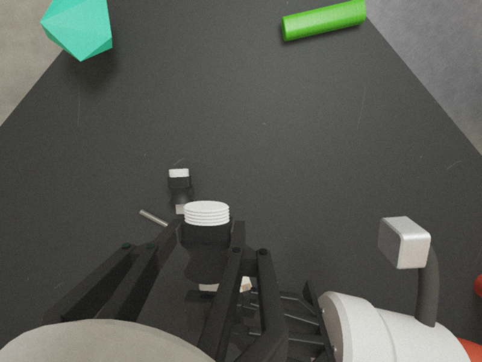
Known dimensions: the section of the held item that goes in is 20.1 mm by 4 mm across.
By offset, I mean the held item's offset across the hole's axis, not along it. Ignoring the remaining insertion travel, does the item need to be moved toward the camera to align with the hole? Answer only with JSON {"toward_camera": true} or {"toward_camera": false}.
{"toward_camera": false}
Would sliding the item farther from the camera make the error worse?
No
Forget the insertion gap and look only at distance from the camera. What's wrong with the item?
Too close to the camera.
